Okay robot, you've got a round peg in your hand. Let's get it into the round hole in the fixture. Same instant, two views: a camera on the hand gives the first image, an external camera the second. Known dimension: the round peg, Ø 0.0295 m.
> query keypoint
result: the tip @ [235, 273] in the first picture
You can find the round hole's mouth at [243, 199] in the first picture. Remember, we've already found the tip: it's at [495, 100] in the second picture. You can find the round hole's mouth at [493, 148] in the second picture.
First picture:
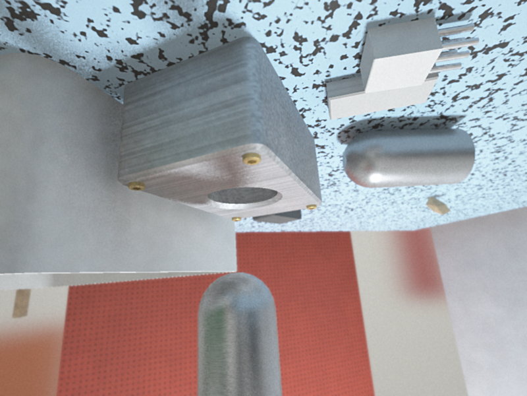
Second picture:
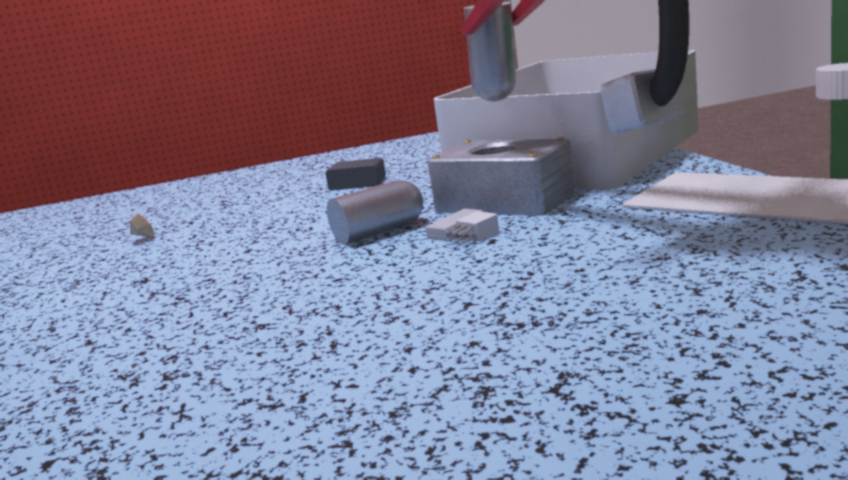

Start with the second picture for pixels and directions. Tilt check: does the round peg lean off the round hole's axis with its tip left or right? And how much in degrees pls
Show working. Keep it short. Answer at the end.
Tip at [495, 100]
30 mm back along its center line: [491, 54]
If it were straight, that would be at [490, 54]
The difference has a component of 1.4 px right
At about 1.58 px/mm, that's 1.4 / 1.58 = 0.9 mm
Its back end leans asin(0.9 / 30) = 2° that way, so its tip points left
Final answer: 2° left

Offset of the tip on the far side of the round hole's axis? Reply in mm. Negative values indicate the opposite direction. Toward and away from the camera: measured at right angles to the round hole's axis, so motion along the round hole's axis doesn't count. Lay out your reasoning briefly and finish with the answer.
The second picture: tip at [495, 100], round hole at [493, 148]
The first picture: tip at [235, 273], round hole at [243, 199]
Let g be the gap along the axis, d the offset away from the second picture's camera, and s the offset to the right in the second picture
s ≈ 4.9 mm
In the second picture it looks 30.3 mm out along the axis: 0.98 g + 0.2 d = 30.3
In the first picture it looks -4.3 mm across the axis (right is positive): -0.57 d - 0.82 s = -4.3
Solving: g = 30.8 mm, d = 0.5 mm
Final answer: +0.5

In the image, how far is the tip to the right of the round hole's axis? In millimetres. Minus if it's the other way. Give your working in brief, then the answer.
Tip at [495, 100], round hole at [493, 148]
Gap along the axis ≈ 30.8 mm
Pushed straight in, it lands at [501, 147]
Its miss has a component of 7.4 px right
Scale that way ≈ 1.53 px/mm
Offset = 7.4 / 1.53 = 4.8 mm
Final answer: +4.8
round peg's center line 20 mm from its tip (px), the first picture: [237, 328]
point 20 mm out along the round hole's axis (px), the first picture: [245, 245]
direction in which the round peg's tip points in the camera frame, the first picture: [-0.07, -0.95, 0.31]
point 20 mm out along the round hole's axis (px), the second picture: [490, 118]
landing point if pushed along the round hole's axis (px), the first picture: [233, 198]

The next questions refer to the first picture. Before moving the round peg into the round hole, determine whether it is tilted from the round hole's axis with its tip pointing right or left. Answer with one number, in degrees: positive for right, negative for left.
0
